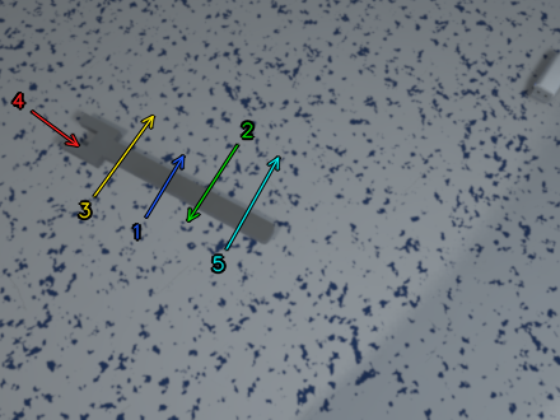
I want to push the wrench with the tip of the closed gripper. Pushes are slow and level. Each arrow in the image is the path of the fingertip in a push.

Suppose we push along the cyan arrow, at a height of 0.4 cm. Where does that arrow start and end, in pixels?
From (226, 249) to (278, 158)

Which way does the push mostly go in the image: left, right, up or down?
up

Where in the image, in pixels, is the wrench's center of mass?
(159, 176)

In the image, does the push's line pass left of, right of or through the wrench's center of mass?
Right of it

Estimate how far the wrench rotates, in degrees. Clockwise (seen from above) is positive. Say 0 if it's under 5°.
-36
